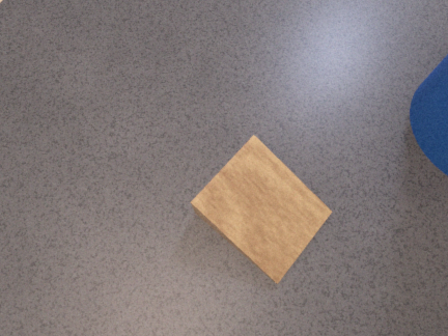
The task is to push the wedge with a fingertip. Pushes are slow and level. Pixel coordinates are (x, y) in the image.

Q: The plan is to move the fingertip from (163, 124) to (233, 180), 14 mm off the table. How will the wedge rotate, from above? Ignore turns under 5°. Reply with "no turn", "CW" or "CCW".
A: no turn
